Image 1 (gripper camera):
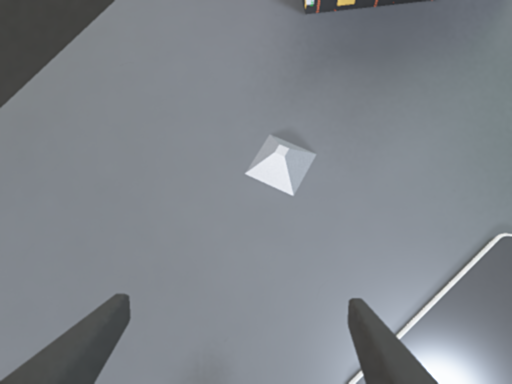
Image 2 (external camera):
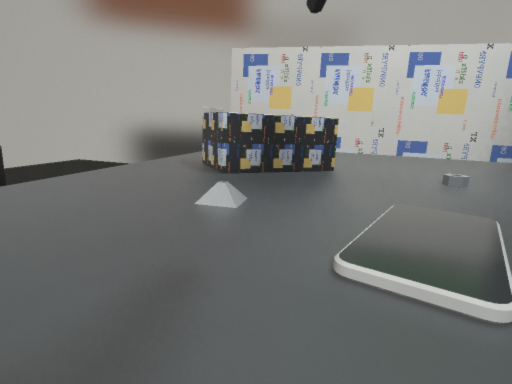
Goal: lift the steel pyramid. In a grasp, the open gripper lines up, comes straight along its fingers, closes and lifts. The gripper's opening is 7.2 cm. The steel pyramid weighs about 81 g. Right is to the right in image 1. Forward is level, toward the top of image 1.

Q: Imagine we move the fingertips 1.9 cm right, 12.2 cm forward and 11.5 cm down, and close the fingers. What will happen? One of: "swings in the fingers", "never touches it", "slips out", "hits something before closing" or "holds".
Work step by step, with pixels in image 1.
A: Open fingertips: (227, 167) and (331, 168)
Their height above the table: 0.8 cm
Way in: clear.
The fingers overlap it by 0.5 cm from their tips.
They meet a corner or a slope.
That's too steep for friction to hold.
Answer: slips out

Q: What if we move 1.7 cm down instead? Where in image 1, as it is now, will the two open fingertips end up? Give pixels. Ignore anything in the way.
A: (142, 317) and (339, 321)

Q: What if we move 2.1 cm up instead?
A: (109, 290) and (360, 295)
